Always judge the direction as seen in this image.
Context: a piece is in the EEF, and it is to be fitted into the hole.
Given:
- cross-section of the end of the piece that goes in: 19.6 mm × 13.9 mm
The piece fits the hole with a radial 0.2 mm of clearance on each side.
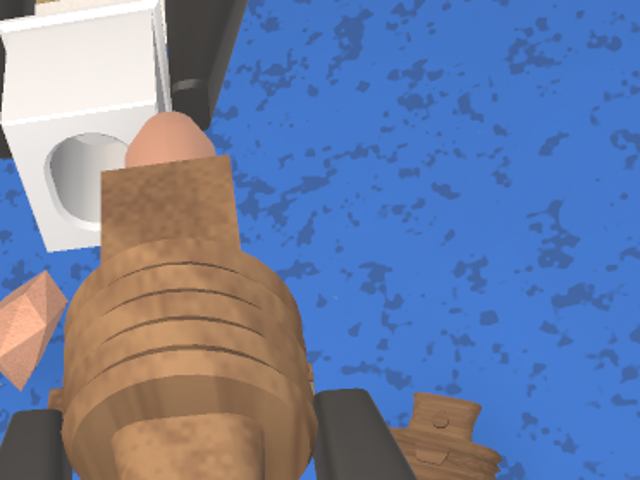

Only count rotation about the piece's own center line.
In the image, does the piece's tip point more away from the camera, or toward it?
away

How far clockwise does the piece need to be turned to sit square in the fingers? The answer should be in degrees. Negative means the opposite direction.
3
